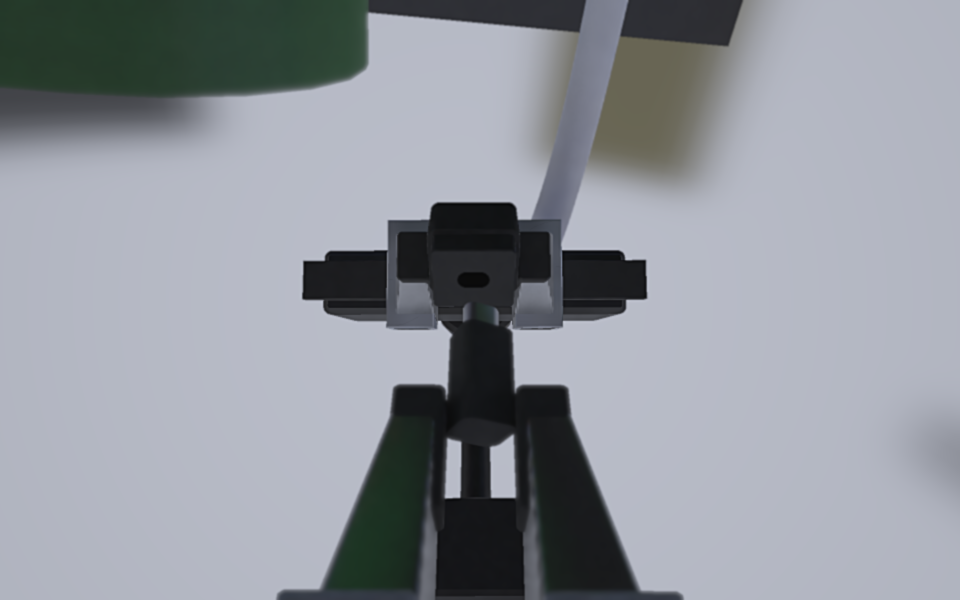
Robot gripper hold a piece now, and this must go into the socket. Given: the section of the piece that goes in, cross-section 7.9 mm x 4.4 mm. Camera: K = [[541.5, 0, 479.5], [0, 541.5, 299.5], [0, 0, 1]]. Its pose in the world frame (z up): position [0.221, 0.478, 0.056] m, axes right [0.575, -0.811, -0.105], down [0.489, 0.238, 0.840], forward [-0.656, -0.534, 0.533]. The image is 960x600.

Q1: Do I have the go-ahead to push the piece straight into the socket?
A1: No. Swing the piece's rear end 14.3° nearer to the camera, pivoting on its tip. Roll it 26.1° anticlockwise, as seen from its rear end. Move the piece 1.8 mm to the left and 12.8 mm further from the camera. Then push it straight in.
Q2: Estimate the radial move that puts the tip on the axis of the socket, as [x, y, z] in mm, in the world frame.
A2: [-1.4, -0.3, 12.9]
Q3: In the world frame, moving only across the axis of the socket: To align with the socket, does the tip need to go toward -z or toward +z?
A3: +z
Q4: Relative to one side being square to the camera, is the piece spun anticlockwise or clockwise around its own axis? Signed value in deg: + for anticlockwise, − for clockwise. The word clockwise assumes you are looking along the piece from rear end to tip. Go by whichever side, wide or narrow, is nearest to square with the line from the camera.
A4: -26.1
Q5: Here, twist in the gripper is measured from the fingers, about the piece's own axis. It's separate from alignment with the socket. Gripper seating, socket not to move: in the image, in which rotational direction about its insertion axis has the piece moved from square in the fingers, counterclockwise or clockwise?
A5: Clockwise
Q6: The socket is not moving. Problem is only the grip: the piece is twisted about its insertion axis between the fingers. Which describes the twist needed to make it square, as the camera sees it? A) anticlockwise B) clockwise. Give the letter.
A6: A
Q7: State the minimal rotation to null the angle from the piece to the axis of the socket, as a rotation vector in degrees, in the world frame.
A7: [-8, 12, 1]
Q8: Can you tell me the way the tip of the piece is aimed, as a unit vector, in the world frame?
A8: [-0.78, -0.52, -0.34]
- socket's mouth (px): x=473, y=280
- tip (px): x=481, y=309
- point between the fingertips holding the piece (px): x=480, y=401
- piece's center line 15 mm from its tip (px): x=480, y=370
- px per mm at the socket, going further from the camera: 3.0
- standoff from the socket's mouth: 28.5 mm
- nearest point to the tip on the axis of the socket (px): x=472, y=352
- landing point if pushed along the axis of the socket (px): x=480, y=239
